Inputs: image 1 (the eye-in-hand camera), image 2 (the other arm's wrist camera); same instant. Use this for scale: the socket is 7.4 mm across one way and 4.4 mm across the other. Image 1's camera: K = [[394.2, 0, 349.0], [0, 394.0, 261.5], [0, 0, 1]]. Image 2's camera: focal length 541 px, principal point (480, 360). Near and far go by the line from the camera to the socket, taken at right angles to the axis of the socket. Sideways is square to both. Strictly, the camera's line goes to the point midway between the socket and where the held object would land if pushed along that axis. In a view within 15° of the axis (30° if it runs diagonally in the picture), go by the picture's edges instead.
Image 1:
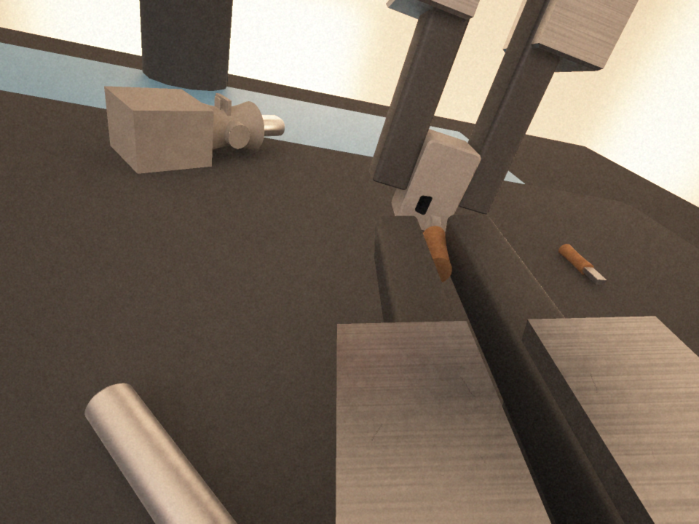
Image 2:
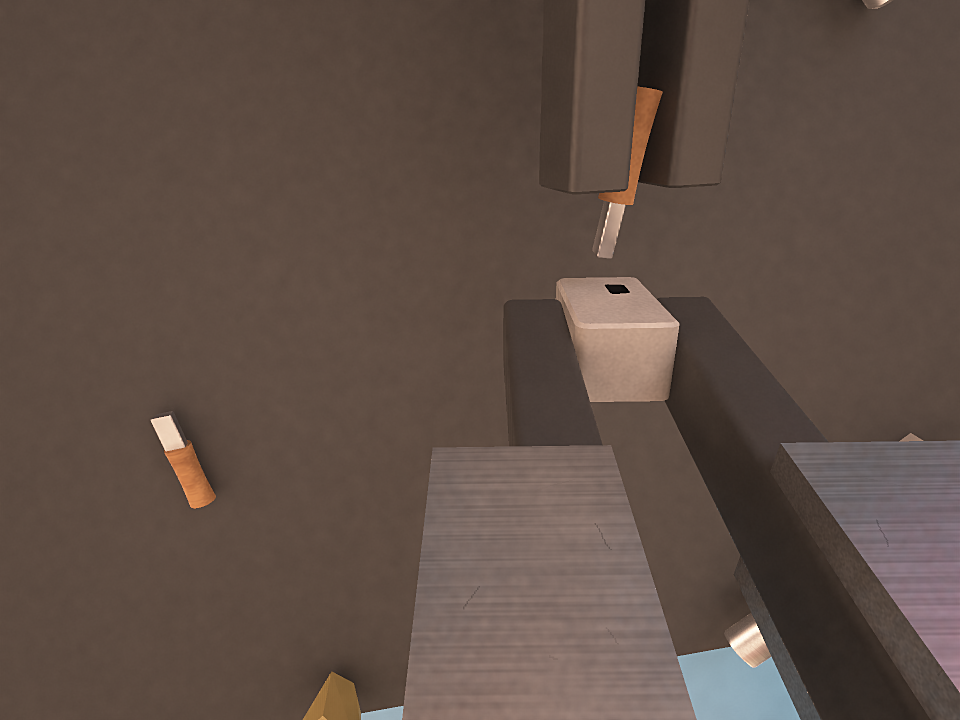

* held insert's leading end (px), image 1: (431, 223)
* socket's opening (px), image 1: (423, 204)
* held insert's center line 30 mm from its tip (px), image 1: (436, 265)
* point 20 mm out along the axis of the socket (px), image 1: (434, 230)
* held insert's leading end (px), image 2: (602, 254)
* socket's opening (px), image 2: (617, 288)
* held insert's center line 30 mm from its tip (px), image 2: (639, 105)
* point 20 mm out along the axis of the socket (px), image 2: (625, 194)
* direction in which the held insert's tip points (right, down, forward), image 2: [-0.15, 0.90, 0.41]
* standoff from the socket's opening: 6.9 mm
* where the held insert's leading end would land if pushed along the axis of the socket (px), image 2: (599, 285)
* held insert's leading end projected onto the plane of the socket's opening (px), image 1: (428, 214)
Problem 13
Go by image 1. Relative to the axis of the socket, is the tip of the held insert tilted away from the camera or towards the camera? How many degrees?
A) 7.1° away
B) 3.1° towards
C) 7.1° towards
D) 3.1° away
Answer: A
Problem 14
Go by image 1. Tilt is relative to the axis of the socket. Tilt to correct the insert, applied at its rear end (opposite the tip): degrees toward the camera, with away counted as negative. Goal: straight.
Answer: -7.1°
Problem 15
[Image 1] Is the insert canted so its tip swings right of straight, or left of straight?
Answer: Right
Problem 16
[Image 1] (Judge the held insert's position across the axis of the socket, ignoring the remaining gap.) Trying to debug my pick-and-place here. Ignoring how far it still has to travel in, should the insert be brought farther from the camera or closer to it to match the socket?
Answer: Closer
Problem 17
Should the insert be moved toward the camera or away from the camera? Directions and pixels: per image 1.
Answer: toward the camera
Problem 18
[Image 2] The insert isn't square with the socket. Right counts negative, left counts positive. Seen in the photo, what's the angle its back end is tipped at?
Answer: -9.4°
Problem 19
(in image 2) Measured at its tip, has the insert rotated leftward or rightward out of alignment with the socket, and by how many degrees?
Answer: Leftward, 9.4°
